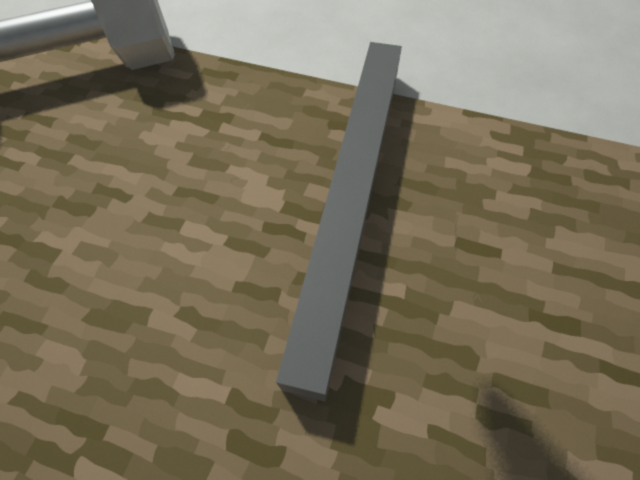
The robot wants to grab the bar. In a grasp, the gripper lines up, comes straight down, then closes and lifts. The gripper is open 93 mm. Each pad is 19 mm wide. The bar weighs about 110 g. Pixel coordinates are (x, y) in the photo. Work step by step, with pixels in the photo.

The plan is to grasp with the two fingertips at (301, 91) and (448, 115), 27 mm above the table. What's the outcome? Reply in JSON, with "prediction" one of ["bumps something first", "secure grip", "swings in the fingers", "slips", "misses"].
Way in: clear.
Between the pads: nothing. They close 3 mm short of it.
Answer: {"prediction": "misses"}
